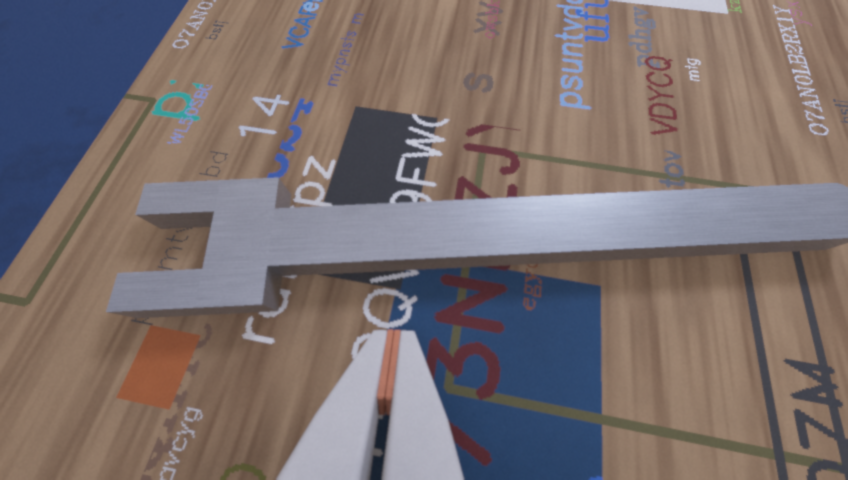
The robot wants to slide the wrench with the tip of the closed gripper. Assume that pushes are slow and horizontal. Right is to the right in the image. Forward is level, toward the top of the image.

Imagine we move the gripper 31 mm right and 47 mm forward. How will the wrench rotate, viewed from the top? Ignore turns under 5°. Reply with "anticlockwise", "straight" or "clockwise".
straight

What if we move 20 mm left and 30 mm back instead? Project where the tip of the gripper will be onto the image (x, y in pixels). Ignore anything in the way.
(319, 450)
